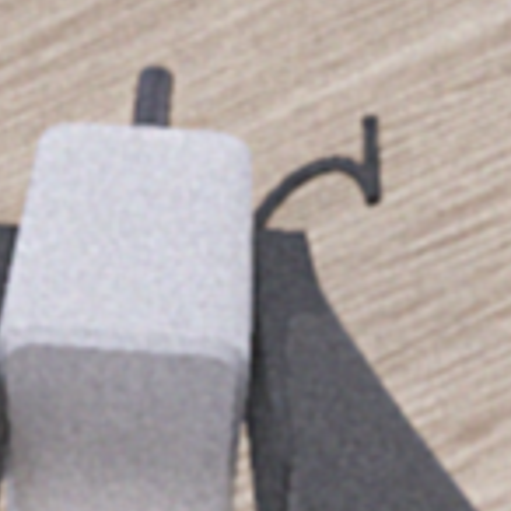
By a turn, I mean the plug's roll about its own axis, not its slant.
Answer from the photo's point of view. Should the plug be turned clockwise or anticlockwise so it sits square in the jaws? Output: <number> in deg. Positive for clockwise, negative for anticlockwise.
0
